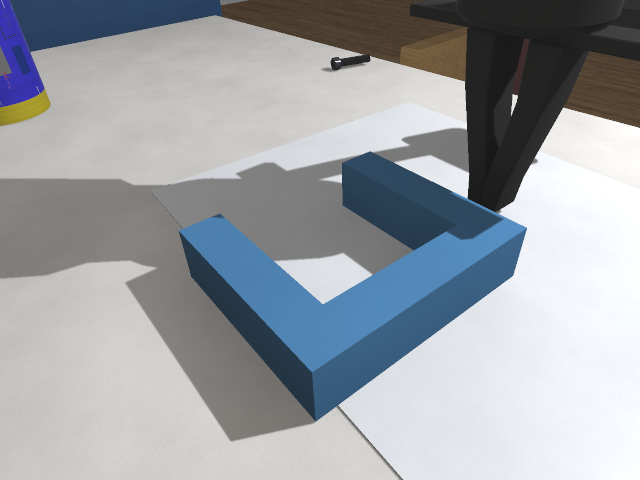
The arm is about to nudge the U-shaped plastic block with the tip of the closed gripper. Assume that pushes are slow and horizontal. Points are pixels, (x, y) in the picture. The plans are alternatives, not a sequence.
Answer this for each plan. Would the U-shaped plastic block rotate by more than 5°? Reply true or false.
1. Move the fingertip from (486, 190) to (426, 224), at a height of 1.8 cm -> false
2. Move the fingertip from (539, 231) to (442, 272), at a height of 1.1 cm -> true
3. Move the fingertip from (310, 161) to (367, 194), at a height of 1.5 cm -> true
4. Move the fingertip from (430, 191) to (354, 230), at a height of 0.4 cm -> true
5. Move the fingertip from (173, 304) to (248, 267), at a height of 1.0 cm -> true
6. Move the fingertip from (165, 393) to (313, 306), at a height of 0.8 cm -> false
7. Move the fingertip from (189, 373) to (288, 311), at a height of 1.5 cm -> false
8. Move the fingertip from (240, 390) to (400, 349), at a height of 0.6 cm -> true
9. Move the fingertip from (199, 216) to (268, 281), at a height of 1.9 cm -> true
